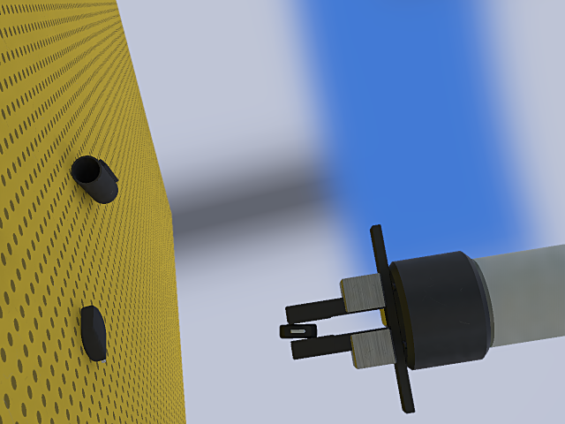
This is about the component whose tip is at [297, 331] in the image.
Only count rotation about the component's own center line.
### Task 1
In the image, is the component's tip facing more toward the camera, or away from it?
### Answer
toward
